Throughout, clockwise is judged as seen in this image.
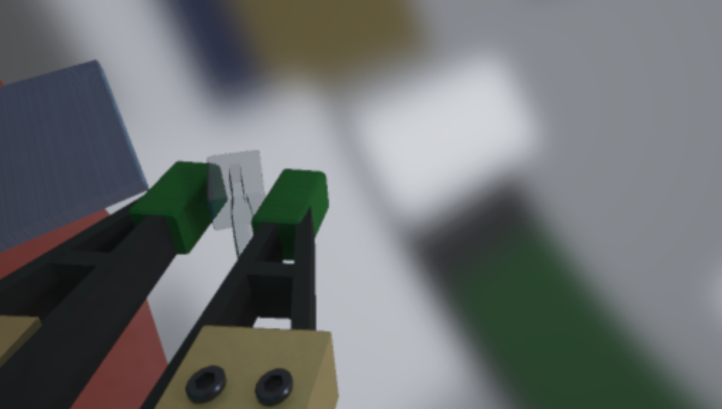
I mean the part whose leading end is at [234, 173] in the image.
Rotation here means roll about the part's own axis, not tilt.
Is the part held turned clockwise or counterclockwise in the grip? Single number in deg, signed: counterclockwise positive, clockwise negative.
25
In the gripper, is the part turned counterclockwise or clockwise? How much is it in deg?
Counterclockwise, 25°
